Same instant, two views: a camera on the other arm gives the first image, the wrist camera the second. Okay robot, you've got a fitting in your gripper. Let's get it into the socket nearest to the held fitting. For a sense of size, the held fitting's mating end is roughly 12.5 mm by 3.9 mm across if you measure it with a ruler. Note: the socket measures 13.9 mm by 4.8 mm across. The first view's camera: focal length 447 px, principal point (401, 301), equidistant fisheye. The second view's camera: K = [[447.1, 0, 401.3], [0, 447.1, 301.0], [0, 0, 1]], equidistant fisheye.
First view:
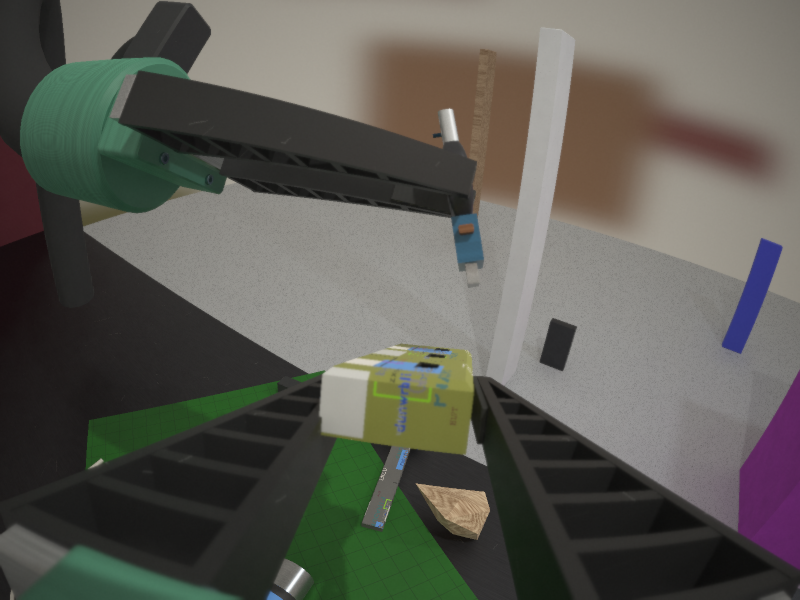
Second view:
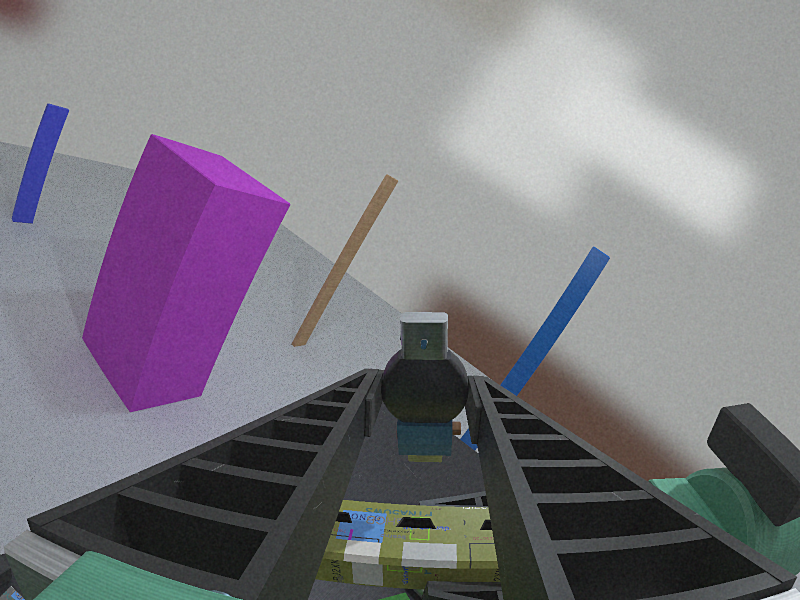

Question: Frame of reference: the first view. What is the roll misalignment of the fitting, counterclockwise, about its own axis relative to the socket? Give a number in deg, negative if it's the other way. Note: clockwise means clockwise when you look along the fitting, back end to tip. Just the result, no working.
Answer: 0
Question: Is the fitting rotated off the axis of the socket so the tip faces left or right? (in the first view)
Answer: Right
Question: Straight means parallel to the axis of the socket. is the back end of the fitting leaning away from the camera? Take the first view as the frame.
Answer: yes
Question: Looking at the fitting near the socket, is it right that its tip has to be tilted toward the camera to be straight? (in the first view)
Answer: No
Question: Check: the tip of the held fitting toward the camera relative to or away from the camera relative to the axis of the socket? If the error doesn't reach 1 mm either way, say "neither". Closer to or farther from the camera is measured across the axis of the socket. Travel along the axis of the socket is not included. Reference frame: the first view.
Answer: Toward
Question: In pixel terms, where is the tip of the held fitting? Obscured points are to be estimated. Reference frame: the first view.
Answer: (473, 285)
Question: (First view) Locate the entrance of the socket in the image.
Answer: (436, 355)
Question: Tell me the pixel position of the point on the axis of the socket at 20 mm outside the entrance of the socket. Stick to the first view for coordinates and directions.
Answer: (442, 297)
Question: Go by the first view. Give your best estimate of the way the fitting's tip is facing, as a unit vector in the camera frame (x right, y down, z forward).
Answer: [0.12, 0.99, -0.09]
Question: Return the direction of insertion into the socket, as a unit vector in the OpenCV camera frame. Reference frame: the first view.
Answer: [-0.10, 1.00, -0.03]
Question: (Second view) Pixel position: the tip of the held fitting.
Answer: (425, 458)
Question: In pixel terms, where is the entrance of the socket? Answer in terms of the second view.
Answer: (416, 522)
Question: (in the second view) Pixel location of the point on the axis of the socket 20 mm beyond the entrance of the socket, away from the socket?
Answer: (418, 484)
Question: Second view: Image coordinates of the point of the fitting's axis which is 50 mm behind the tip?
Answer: (424, 351)
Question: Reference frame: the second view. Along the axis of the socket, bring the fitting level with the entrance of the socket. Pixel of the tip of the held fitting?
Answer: (422, 505)
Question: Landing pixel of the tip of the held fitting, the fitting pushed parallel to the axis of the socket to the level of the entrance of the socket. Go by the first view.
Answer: (466, 359)
